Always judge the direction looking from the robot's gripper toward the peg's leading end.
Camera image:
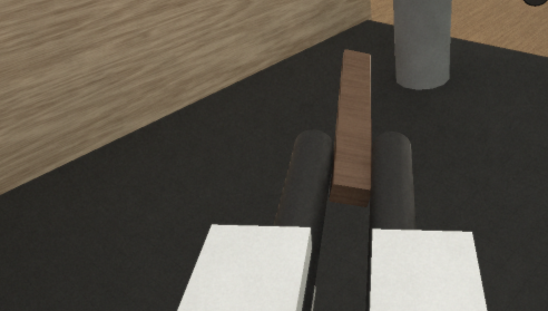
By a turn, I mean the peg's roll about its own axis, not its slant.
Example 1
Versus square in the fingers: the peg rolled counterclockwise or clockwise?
Clockwise
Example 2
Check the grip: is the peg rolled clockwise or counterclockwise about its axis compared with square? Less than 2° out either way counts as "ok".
Clockwise
